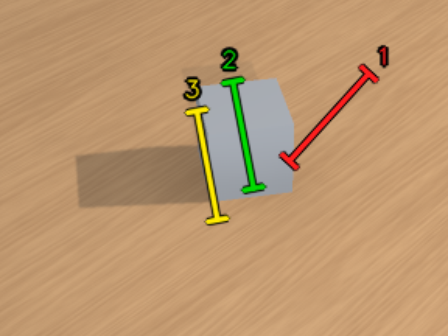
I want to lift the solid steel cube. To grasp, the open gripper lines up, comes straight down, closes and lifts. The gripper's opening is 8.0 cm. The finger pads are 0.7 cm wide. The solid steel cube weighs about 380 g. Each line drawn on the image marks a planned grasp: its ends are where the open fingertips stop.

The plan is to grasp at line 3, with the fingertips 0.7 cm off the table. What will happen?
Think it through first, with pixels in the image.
Open fingertips: [196, 111] and [217, 219]
Way in: clear.
The fingers overlap it by 2.9 cm from their tips.
Width at the pads: 3.6 cm
Once gripped, the pads press on it head-on.
Weight: about 380 g
Center of mass: [243, 139], 1.8 cm horizontally from the middle of where it's gripped
The pads can hold that.
Answer: It's held firmly, and lifts cleanly.
